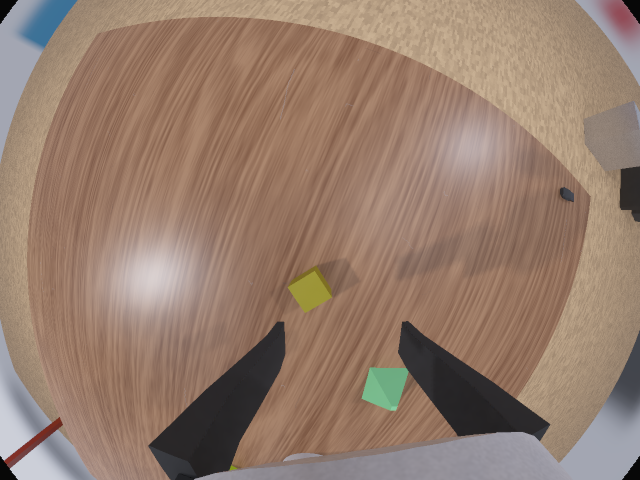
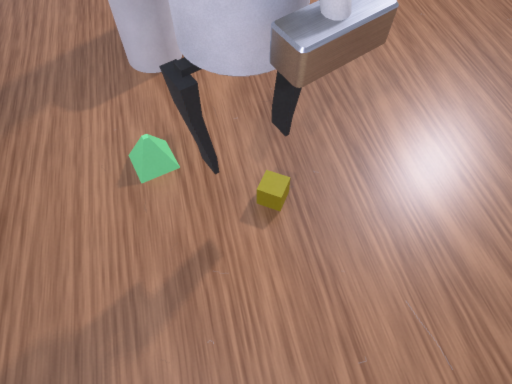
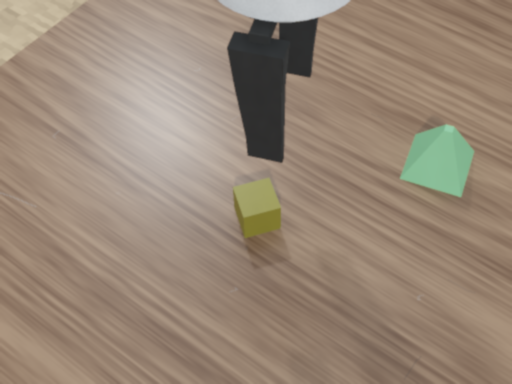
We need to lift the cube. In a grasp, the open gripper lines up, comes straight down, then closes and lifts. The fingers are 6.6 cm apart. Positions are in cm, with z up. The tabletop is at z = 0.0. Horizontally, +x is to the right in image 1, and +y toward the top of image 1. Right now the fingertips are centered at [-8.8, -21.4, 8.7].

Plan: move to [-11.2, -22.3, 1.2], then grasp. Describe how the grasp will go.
It slips out as the fingers close.
